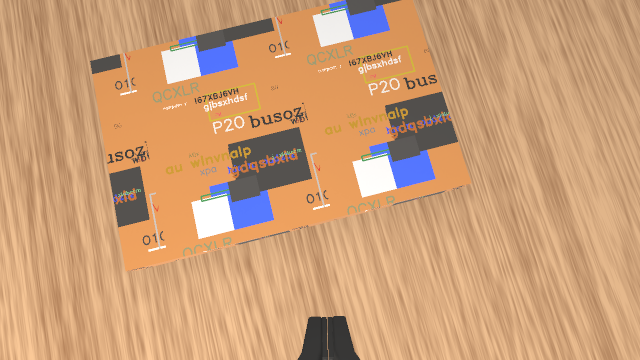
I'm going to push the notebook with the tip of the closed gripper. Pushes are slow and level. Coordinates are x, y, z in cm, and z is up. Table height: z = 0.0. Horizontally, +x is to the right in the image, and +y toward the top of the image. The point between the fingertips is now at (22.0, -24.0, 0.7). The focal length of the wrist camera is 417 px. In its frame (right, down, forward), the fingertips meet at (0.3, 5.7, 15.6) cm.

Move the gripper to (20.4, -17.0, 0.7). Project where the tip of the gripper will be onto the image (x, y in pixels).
(287, 151)

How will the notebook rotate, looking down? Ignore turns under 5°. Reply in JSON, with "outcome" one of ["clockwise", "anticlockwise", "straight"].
{"outcome": "straight"}

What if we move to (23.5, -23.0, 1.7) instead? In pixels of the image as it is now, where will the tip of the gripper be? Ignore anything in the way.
(367, 310)

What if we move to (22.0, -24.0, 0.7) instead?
(327, 333)

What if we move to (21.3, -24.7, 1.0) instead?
(307, 356)
